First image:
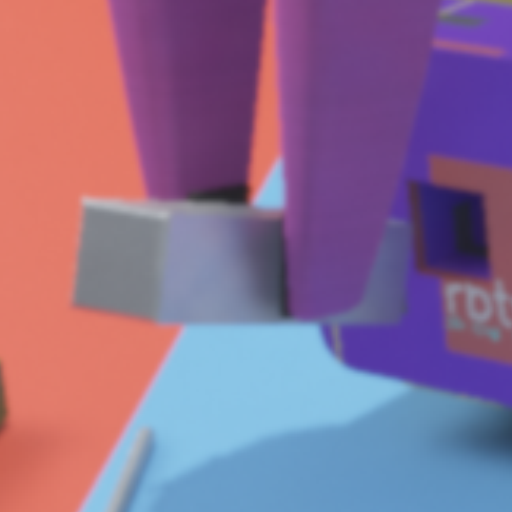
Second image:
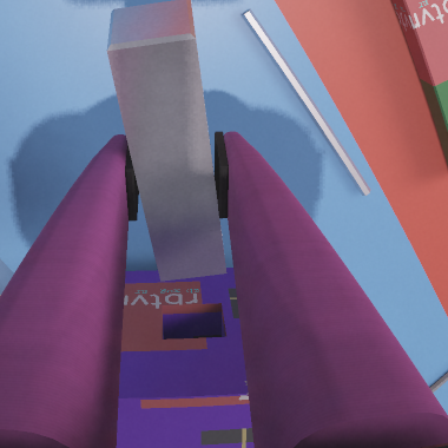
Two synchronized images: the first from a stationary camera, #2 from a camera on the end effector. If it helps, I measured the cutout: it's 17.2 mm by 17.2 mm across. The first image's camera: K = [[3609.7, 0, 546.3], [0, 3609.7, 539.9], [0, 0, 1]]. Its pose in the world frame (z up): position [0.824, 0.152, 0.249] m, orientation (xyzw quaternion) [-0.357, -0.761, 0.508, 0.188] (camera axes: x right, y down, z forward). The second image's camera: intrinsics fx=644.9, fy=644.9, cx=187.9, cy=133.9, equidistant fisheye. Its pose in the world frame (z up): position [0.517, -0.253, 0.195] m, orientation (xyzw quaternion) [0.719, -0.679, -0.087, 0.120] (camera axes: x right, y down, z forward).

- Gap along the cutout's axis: 21.4 mm
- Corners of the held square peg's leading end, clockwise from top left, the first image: (335,215), (410,228), (399,318), (324,304)
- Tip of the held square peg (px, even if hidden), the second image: (192,255)
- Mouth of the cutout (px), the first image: (449,233)
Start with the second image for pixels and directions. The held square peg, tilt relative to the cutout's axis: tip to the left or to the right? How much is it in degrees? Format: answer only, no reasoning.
Right, 6°
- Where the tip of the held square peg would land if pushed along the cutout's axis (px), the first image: (448,226)
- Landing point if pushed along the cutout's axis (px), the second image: (193,323)
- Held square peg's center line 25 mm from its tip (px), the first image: (282,264)
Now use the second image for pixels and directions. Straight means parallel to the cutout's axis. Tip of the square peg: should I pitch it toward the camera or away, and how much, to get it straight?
Toward, 21°
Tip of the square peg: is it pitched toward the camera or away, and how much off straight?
Away, 21°
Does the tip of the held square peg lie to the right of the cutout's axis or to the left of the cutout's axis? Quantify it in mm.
Right, 0.1 mm
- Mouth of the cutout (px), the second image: (193,320)
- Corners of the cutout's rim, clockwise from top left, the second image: (162,305), (221,303), (226,336), (162,339)
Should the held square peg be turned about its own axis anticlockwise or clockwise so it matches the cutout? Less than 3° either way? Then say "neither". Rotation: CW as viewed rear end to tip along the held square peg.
neither
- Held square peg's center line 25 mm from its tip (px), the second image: (179,185)
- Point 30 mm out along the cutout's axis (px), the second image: (191,223)
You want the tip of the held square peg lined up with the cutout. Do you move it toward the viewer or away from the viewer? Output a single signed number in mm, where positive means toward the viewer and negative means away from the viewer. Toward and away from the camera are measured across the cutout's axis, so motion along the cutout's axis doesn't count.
-1.2
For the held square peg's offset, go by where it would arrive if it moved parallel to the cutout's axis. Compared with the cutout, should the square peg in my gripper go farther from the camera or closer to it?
It should go farther from the camera.
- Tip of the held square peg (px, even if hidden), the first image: (367,266)
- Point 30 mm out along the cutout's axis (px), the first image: (334,290)
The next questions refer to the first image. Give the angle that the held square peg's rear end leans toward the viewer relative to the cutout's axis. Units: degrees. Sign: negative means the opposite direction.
16
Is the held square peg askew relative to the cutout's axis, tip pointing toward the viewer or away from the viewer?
Away
